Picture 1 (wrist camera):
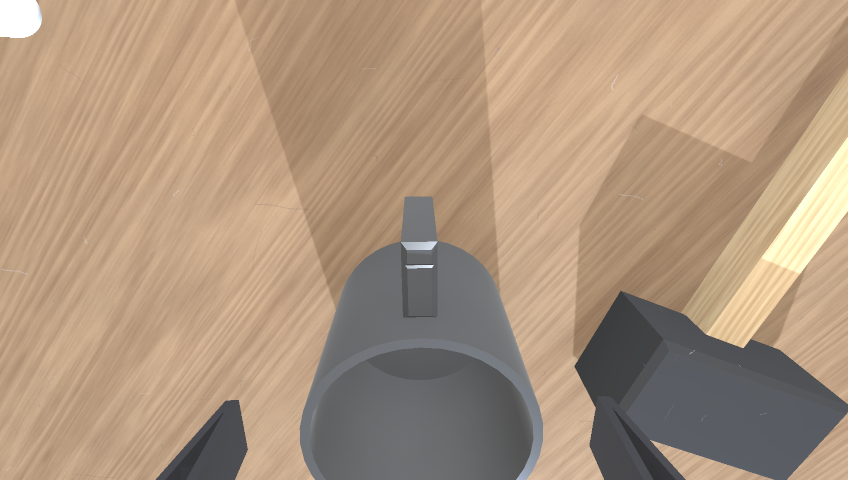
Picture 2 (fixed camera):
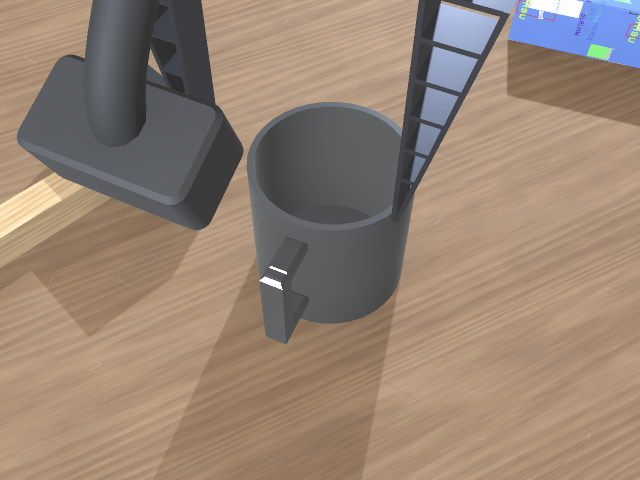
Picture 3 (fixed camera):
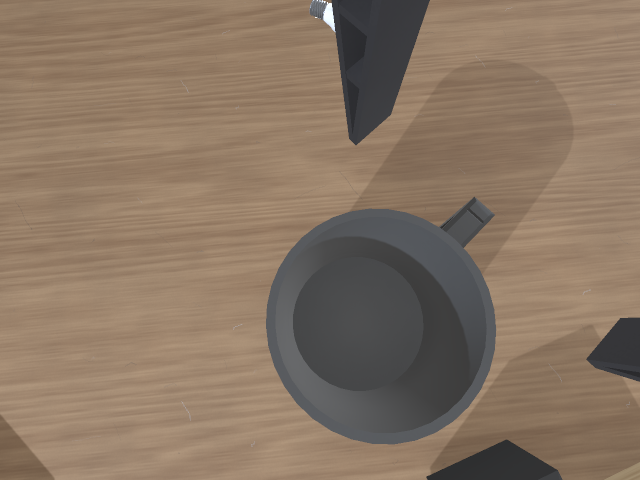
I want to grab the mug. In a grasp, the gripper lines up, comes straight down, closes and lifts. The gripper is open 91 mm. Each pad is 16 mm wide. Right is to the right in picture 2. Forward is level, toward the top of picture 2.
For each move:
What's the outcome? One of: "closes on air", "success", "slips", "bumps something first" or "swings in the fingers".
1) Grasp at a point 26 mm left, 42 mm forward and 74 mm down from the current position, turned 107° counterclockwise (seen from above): slips
